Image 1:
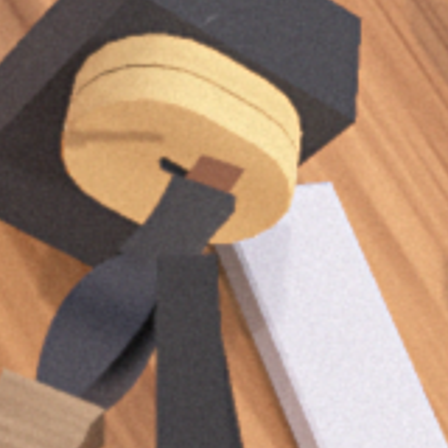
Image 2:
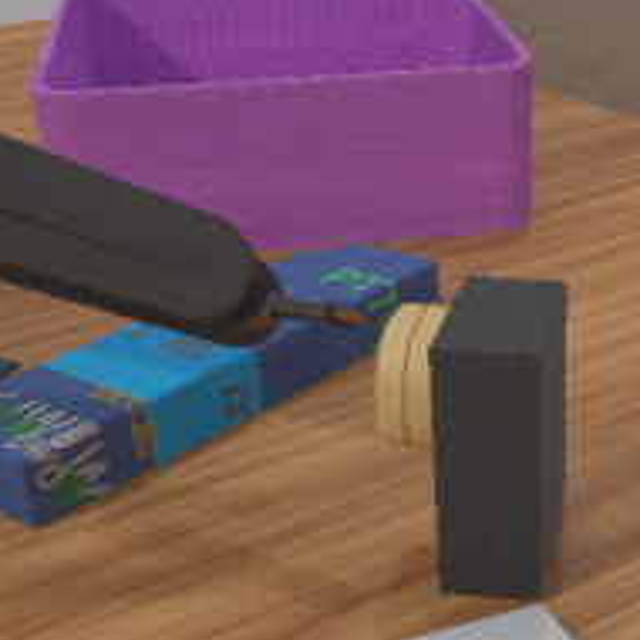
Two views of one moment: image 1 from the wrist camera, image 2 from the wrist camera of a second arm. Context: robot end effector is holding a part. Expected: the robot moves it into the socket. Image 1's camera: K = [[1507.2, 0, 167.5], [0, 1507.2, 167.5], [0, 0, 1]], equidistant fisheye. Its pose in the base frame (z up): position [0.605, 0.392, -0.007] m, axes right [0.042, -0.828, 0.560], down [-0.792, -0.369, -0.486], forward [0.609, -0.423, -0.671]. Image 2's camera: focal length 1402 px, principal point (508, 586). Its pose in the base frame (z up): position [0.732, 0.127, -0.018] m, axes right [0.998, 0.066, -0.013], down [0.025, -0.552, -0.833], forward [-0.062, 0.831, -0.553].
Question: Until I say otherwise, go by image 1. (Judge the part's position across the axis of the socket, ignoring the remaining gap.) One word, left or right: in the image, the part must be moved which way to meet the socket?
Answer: left
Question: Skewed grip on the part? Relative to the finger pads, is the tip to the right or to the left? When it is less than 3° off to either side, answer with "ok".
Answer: right
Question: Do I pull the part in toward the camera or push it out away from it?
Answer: Push it out away from the camera, 7.2 mm.
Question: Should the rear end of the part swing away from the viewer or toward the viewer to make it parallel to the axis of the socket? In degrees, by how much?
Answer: away, 6°
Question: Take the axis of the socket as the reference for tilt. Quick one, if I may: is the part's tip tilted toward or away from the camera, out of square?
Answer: Away
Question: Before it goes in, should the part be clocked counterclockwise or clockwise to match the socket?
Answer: clockwise
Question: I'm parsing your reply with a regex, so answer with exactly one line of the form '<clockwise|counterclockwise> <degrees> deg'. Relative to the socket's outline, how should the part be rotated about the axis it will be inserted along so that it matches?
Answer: clockwise 35 deg
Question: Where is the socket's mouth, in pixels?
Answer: (179, 172)
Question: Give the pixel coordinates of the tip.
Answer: (223, 164)
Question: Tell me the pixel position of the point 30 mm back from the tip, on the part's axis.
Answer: (78, 372)
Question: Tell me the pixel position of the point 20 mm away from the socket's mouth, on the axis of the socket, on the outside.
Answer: (153, 330)
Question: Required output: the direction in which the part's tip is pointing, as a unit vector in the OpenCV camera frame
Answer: [0.43, -0.59, 0.68]
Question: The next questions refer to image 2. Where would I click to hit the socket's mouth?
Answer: (395, 371)
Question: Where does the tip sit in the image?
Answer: (364, 319)
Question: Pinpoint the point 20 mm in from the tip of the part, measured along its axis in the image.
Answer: (260, 304)
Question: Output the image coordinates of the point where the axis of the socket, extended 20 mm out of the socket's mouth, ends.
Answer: (271, 363)
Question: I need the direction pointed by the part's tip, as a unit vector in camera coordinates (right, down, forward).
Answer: [0.87, 0.20, -0.45]
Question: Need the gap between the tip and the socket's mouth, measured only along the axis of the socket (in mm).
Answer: 4.4 mm
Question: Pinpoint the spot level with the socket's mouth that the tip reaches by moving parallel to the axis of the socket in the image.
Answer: (392, 320)
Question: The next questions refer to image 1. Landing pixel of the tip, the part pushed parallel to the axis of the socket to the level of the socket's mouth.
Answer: (227, 132)
